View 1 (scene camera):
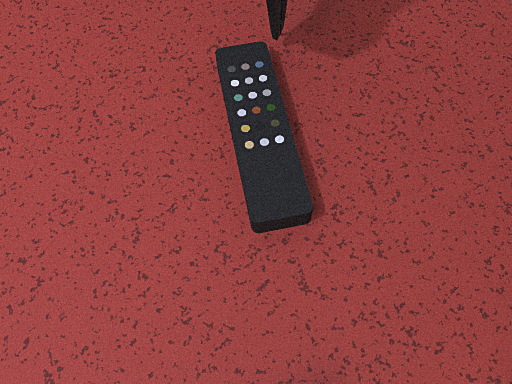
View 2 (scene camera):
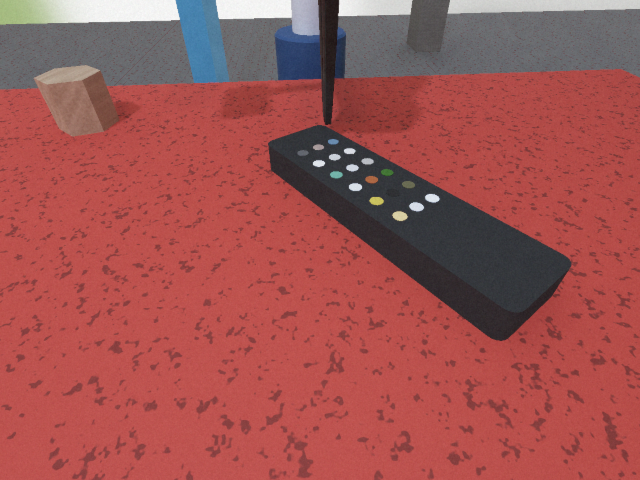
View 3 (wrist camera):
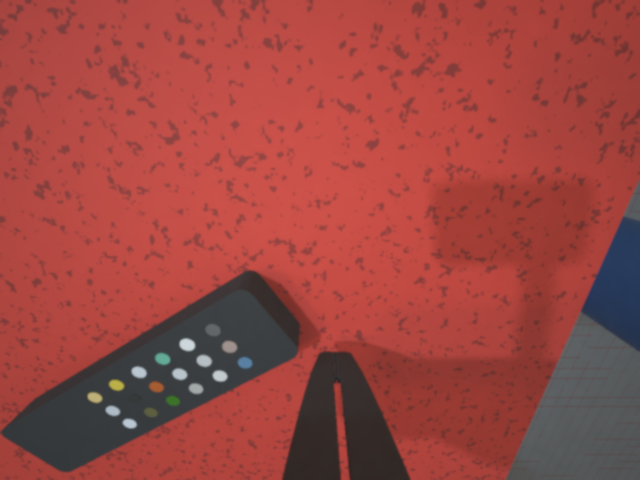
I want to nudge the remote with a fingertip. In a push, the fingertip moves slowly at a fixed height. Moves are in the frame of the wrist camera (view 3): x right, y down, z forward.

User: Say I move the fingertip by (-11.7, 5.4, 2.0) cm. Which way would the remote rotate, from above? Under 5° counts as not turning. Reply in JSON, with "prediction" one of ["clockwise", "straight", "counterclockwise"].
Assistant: {"prediction": "straight"}

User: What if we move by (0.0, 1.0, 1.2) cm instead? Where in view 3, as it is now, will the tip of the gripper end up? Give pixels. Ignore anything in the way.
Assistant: (333, 363)

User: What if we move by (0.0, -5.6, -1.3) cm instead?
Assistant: (336, 247)
